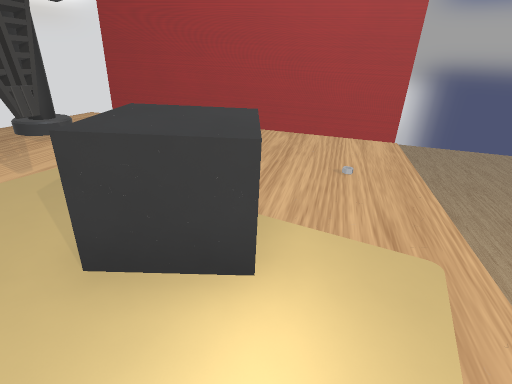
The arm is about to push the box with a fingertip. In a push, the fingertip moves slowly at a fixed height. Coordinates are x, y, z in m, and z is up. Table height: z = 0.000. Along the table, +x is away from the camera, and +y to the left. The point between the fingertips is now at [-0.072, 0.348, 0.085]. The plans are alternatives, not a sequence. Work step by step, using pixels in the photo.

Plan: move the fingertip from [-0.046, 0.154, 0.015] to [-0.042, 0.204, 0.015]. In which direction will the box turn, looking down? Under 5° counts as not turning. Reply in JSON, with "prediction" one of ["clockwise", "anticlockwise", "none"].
Center of mass: [184, 177]
Path: [289, 202] to [233, 198]
Looking along the push, its line passes 0.033 m right of the center of mass.
Pushing on the right turns it counterclockwise.
Answer: {"prediction": "anticlockwise"}

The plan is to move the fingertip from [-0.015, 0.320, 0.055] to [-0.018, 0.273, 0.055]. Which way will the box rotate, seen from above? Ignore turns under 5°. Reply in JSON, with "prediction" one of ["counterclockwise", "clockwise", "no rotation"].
Center of mass: [184, 177]
Path: [111, 140] to [161, 144]
Looking along the push, its line passes 0.053 m left of the center of mass.
Pushing on the left turns it clockwise.
Answer: {"prediction": "clockwise"}
